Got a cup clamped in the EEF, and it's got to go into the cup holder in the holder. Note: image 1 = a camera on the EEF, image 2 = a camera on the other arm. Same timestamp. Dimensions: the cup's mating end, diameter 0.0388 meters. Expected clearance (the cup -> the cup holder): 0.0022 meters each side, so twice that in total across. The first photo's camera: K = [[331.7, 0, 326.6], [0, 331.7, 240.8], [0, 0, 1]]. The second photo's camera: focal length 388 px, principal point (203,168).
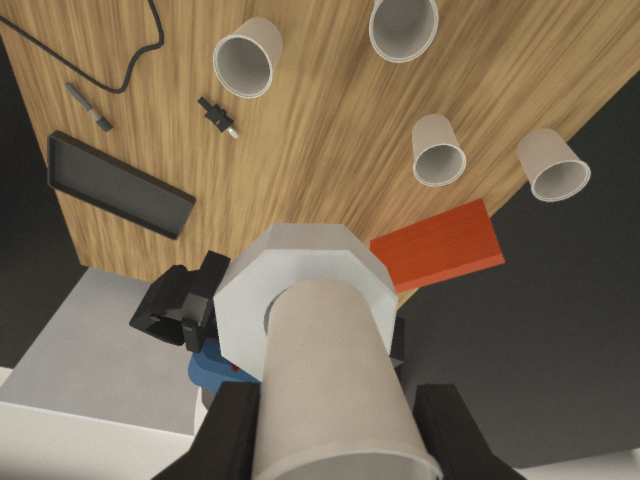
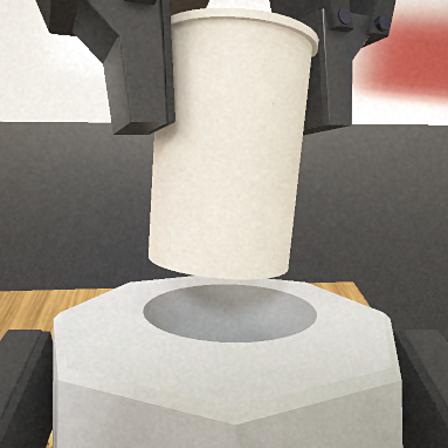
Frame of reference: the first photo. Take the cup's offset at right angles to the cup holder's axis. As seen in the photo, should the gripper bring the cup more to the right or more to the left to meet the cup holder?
It should bring it more to the left.

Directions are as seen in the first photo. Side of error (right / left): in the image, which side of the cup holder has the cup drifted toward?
Right

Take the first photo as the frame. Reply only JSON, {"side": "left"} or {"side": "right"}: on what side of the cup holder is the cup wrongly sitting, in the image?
{"side": "right"}

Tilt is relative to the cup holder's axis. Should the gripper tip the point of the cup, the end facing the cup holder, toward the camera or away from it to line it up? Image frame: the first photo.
Away from it

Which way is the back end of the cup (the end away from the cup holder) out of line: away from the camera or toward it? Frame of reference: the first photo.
Away from the camera

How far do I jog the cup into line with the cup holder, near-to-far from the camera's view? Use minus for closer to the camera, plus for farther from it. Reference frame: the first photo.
+10.4 mm

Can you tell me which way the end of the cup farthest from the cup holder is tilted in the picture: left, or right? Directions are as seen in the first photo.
Right
